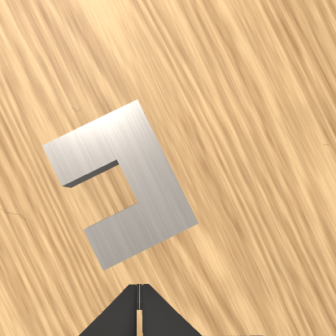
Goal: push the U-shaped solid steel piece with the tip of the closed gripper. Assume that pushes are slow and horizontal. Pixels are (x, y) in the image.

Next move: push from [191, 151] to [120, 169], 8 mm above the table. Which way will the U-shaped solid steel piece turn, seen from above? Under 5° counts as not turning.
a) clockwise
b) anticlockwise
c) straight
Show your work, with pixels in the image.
In the image, it goes mostly left.
The center of mass is at [126, 183].
The push's line passes above the center of mass.
Pushing left, above the center of mass, turns it counterclockwise.
Answer: b
